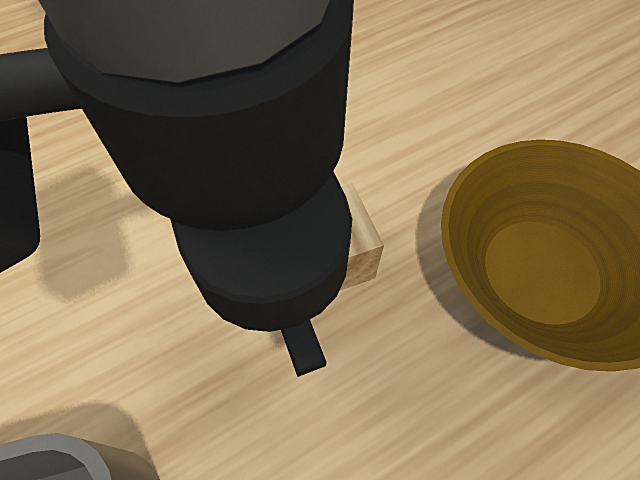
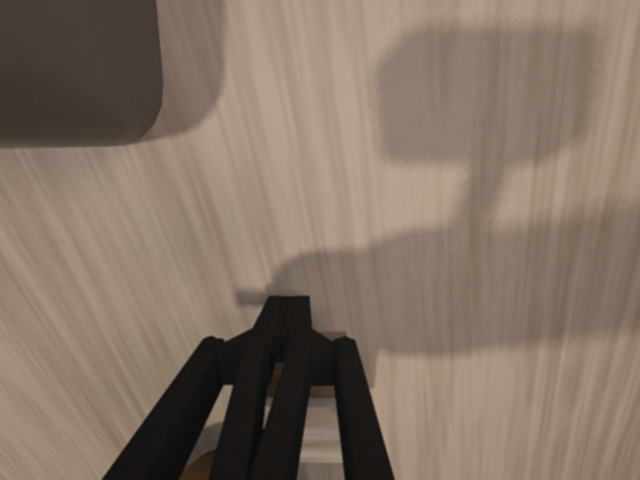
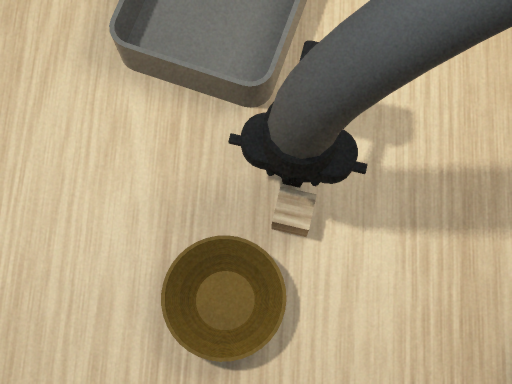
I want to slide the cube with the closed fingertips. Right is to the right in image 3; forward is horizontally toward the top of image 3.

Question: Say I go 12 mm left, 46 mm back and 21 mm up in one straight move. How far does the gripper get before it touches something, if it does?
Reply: About 13 mm
